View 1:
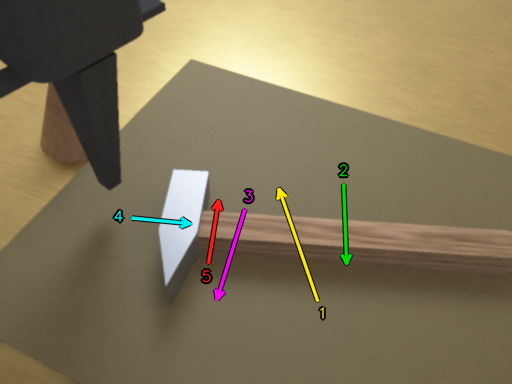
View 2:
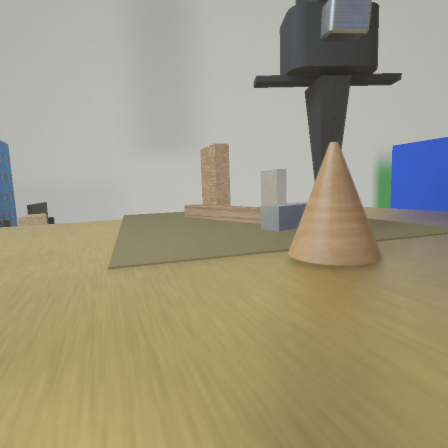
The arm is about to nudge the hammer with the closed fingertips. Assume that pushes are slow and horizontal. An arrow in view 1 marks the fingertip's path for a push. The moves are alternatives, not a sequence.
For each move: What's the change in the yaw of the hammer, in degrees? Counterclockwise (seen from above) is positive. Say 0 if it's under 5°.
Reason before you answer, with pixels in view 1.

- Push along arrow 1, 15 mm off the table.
Center of mass: (204, 226)
Path: (317, 300) to (279, 189)
Looking along the push, its line passes 62 mm right of the center of mass.
Pushing on the right turns it counterclockwise.
Answer: 43

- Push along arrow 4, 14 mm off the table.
Center of mass: (204, 226)
Path: (132, 218) to (189, 223)
The line of the push goes through the center of mass.
That leaves almost no lever to turn it.
Answer: 0
